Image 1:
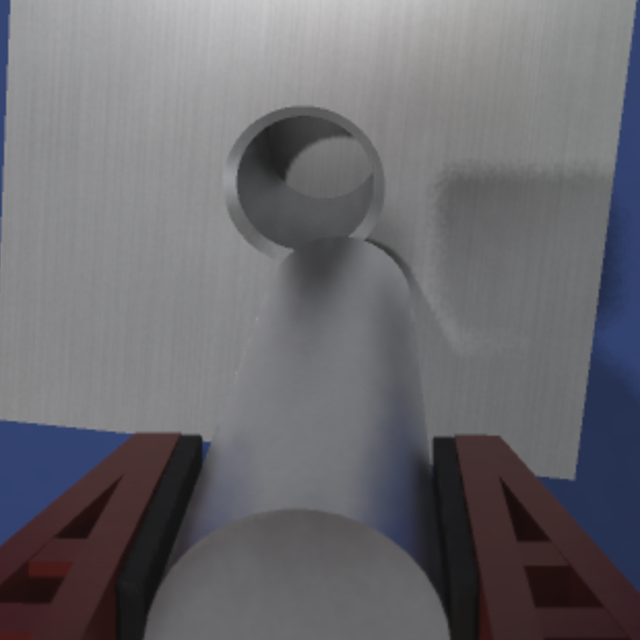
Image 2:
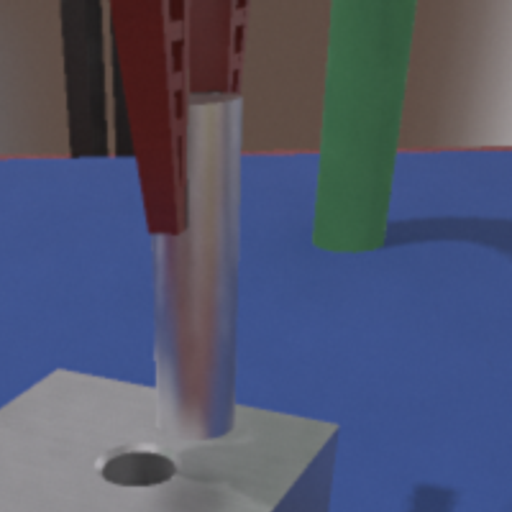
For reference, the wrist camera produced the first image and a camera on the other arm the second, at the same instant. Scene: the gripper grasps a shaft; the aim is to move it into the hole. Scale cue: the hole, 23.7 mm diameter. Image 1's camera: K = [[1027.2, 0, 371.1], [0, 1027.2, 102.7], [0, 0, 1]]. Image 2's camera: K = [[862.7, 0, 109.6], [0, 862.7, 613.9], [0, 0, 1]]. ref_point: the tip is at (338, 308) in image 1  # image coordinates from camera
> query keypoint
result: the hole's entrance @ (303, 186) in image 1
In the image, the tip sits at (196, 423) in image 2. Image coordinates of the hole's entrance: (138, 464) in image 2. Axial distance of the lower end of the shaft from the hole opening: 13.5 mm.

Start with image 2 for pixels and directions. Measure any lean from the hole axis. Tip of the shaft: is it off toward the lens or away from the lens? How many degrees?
Toward the lens, 2°
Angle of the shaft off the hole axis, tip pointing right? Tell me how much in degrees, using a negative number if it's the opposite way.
1
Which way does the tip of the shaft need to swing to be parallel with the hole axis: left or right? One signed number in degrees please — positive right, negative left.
-1
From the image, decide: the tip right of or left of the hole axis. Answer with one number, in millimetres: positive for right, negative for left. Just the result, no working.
17.9
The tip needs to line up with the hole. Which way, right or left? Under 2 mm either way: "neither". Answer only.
Left
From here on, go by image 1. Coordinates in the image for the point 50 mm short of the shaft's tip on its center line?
(321, 448)
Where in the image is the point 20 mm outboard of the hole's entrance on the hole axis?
(290, 216)
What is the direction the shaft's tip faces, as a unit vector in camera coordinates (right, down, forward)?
[0.00, -0.11, 0.99]
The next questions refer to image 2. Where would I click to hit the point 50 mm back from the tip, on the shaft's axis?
(195, 251)
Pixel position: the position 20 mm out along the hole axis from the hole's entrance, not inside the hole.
(136, 405)
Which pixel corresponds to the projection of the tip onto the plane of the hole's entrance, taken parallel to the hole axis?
(195, 463)
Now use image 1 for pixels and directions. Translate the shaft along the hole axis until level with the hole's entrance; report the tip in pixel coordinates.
(344, 281)
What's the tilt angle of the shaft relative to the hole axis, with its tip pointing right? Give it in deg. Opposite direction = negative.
-1
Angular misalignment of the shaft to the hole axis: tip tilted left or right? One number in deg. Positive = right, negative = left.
-1
